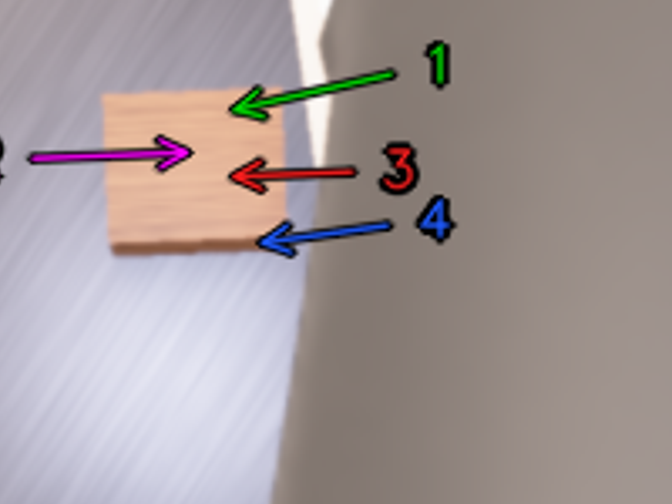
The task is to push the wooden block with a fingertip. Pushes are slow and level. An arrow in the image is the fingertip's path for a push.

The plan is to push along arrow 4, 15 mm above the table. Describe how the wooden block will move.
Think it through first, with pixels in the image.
The push goes from (388, 225) to (262, 242).
In the image, it goes mostly left.
The center of mass is at (194, 175).
The push's line passes below the center of mass.
Pushing left, below the center of mass, turns it clockwise.
Answer: It slides, and turns clockwise by about 10° (seen from above).
